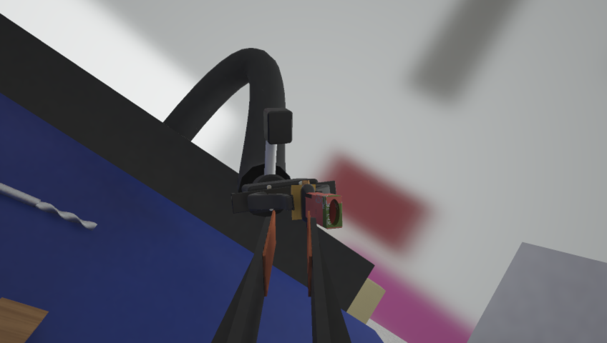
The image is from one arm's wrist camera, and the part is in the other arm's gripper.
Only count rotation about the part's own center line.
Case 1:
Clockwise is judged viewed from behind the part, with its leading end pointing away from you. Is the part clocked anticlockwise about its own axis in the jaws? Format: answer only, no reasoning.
Yes
